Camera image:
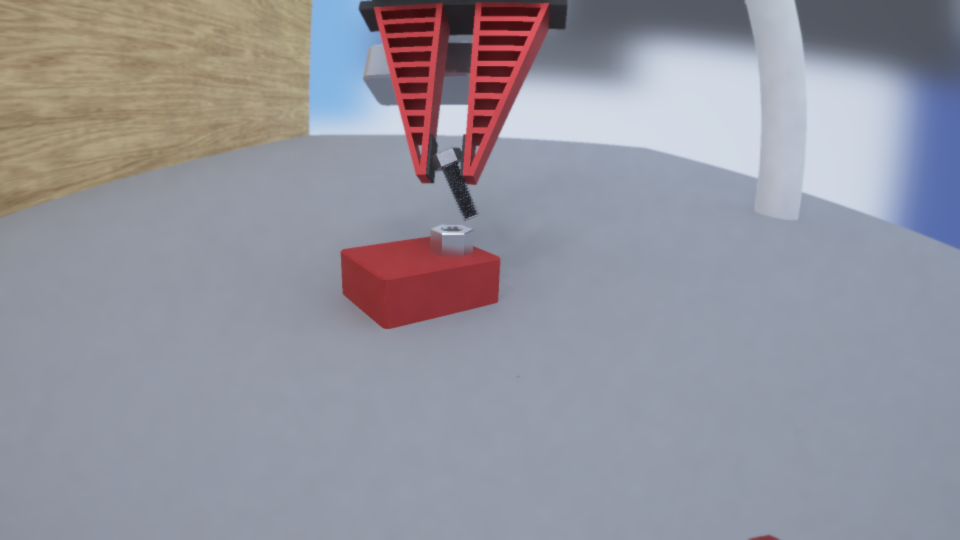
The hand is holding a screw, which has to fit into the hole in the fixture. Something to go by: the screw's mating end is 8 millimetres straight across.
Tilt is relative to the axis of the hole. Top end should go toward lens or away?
toward
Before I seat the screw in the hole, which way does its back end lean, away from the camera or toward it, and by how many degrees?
Away from the camera, by 15 degrees.
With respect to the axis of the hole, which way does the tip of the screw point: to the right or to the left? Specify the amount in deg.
25 degrees right
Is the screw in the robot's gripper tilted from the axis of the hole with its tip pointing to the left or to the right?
right
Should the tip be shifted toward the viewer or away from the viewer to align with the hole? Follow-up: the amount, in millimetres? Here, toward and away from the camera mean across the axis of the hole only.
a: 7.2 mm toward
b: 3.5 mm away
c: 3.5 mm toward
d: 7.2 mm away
d
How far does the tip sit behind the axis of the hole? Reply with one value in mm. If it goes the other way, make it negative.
-7.2
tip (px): x=471, y=218
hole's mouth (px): x=452, y=228
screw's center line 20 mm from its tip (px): x=453, y=175
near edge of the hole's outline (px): x=451, y=231
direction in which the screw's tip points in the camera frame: [0.39, 0.92, 0.07]
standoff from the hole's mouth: 6.7 mm
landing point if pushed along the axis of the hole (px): x=471, y=233
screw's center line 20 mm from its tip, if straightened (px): x=473, y=171
